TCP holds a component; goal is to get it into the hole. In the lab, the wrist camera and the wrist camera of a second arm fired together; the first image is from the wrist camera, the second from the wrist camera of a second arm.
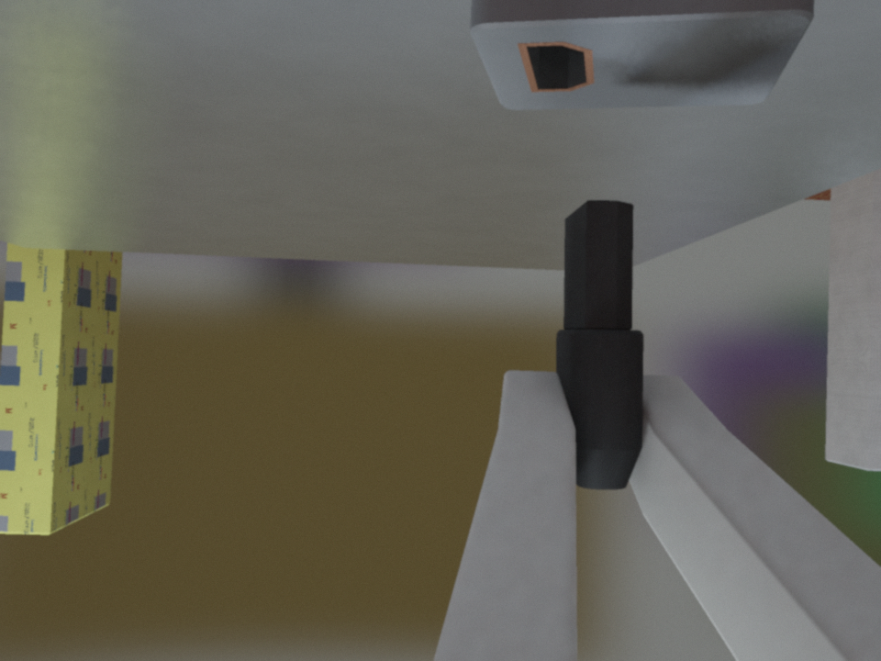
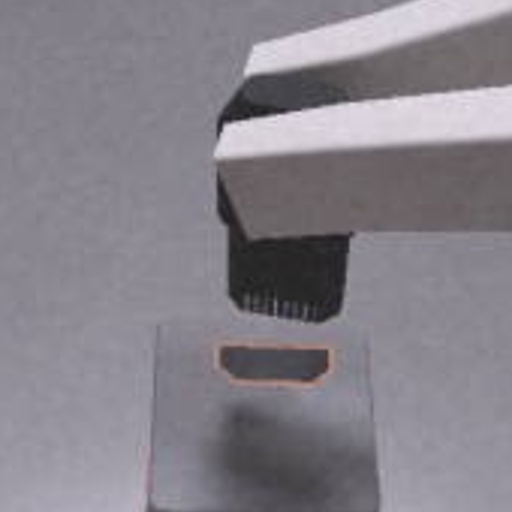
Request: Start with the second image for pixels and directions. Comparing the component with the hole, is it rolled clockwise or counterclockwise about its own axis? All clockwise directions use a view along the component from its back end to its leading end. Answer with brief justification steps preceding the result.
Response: Across its leading end, its midline runs from (228, 293) to (340, 312)
Matched to the hole, that would run from (227, 302) to (341, 303)
So it's rolled about 12° clockwise
=> clockwise

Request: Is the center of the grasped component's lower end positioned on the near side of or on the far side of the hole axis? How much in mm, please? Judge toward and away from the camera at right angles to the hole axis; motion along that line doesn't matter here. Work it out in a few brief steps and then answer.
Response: The second image: leading end at (284, 302), hole at (274, 364)
The first image: leading end at (598, 209), hole at (558, 68)
Let g be the gap along the axis, d the offset away from the second image's camera, and s the offset to the right in the second image
s ≈ 0.7 mm
In the second image it looks 9.9 mm out along the axis: 0.69 g + 0.73 d = 9.9
In the first image it looks 20.0 mm out along the axis: 0.94 g - 0.33 s = 20.0
Solving: g = 21.5 mm, d = -6.8 mm
=> near side, 6.8 mm

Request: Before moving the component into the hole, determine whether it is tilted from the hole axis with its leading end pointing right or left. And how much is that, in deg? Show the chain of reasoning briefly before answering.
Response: Leading end at (284, 302)
30 mm back along its center line: (291, 152)
If it were straight, that would be at (299, 150)
The difference has a component of 7.5 px left
At about 7.05 px/mm, that's 7.5 / 7.05 = 1.1 mm
Its back end leans asin(1.1 / 30) = 2° that way, so its leading end points right
=> right, 2°

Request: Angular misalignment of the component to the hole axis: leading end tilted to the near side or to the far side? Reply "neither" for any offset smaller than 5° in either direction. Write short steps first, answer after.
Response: If it were straight, the component would be seen about 46° from end-on
It's seen about 45° from end-on
Its back end leans 46 - 45 = 1° to the near side, so its leading end points to the far side
=> neither
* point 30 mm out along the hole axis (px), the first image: (552, 267)
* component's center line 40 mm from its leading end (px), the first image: (595, 480)
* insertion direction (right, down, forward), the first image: [0.04, -1.00, 0.04]
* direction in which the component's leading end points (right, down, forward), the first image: [0.01, -1.00, 0.00]
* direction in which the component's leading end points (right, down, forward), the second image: [-0.03, 0.60, 0.80]
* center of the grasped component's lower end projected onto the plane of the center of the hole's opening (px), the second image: (276, 392)
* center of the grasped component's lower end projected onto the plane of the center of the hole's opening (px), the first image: (603, 66)

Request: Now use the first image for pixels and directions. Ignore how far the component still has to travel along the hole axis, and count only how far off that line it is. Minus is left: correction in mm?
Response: -6.6 mm

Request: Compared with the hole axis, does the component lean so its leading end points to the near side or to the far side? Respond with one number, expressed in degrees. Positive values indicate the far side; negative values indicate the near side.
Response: -2

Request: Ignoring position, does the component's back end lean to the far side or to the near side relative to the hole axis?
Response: far side
